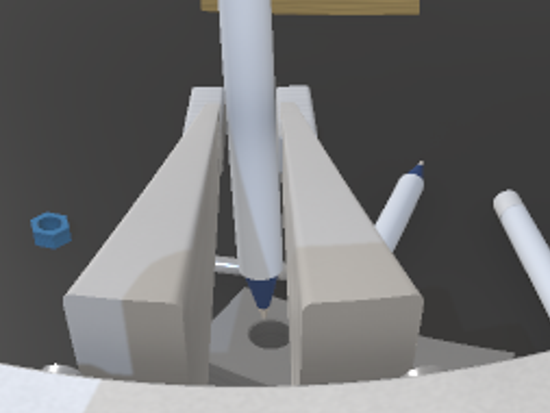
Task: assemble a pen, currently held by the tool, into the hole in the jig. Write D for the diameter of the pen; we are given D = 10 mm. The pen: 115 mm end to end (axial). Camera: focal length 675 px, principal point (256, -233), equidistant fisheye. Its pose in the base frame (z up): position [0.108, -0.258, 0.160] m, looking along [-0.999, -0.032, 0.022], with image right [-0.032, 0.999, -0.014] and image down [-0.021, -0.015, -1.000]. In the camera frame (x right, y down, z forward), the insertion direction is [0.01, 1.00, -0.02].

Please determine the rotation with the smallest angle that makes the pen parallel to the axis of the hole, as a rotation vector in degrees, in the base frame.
[-2, 1, 0]

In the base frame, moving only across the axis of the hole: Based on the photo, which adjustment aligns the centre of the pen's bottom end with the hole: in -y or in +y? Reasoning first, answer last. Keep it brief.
Move right ≈ 1.6 mm, along [-0.03, 1.00, 0.00]
Move away from the camera ≈ 1.7 mm, along [-1.00, -0.03, 0.00]
y: 1.6 × 1.0 + 1.7 × -0.03 = 1.5 mm
So: +y

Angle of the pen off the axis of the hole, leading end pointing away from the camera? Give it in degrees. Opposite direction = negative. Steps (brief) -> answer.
If it were straight, the pen would be seen about 45° from end-on
It's seen about 45° from end-on
Its top leans 45 - 45 = 0°
So: 0

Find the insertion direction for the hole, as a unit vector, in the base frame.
[0.00, 0.00, -1.00]

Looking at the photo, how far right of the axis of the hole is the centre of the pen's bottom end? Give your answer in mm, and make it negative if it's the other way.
-1.6

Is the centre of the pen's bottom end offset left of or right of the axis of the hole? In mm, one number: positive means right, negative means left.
-1.6

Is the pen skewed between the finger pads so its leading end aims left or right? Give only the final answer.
Right

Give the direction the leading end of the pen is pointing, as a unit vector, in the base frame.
[0.01, 0.03, -1.00]

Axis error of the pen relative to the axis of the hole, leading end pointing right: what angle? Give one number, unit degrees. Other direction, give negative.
2

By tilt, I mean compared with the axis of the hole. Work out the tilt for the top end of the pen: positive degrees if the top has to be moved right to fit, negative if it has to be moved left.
+2°
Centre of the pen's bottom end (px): (264, 317)
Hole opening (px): (271, 333)
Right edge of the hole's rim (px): (293, 333)
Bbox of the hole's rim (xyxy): [249, 319, 293, 347]
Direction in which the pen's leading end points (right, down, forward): [0.05, 1.00, -0.03]
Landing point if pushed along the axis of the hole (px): (264, 338)
